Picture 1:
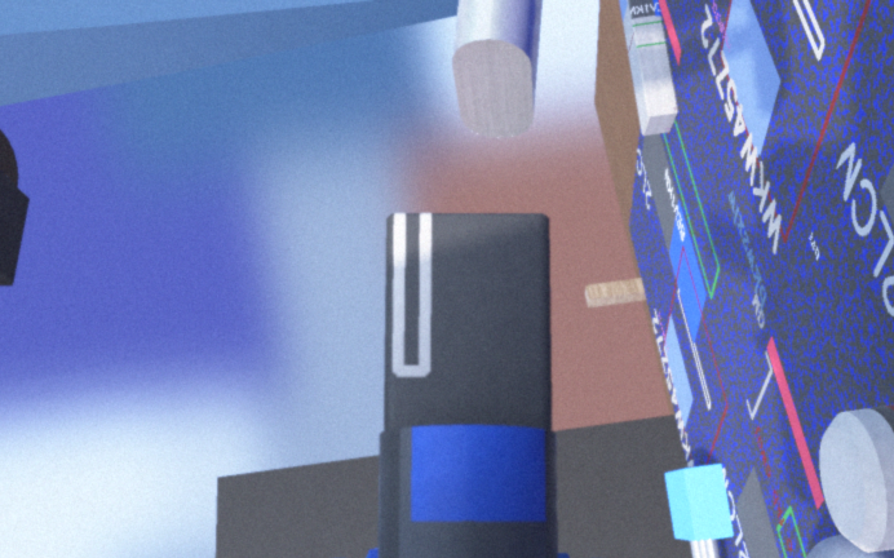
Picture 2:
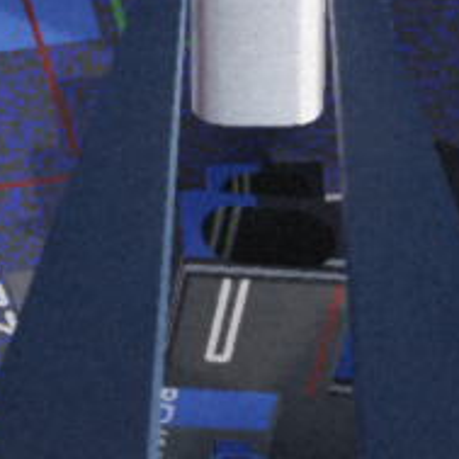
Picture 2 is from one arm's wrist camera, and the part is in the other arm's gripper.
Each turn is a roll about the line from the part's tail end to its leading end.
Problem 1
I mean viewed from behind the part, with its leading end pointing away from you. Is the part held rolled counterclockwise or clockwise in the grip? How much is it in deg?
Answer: 0°
